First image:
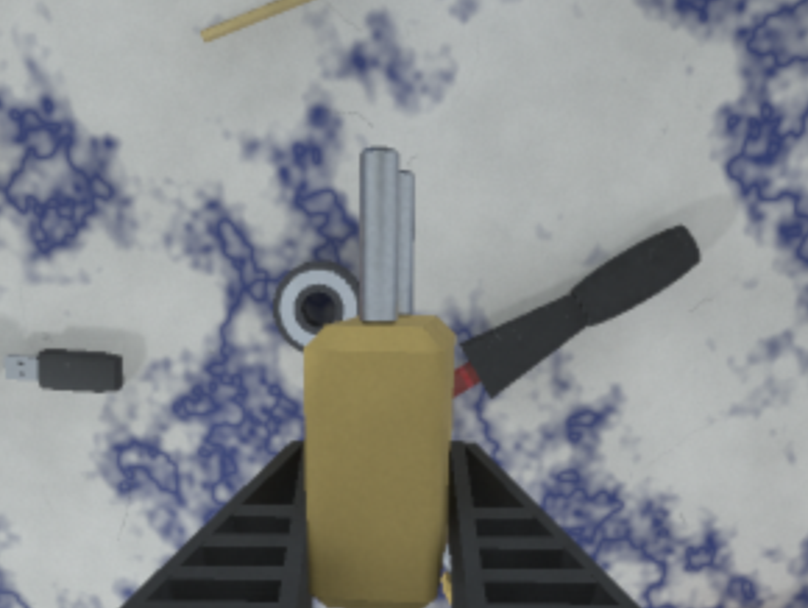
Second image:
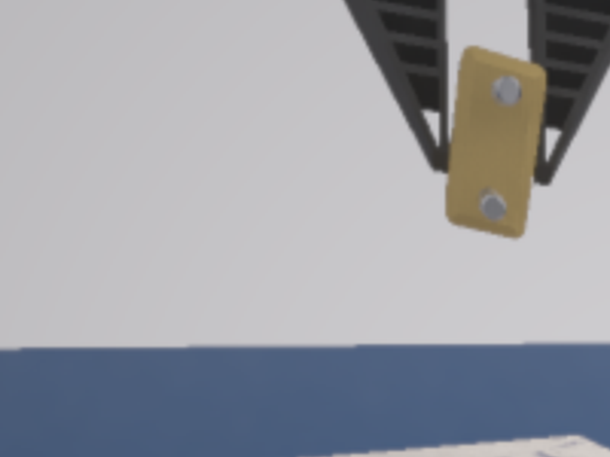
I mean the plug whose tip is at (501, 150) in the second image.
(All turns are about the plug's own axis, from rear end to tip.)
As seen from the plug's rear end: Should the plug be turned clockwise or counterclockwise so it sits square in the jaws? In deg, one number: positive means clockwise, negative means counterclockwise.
+7
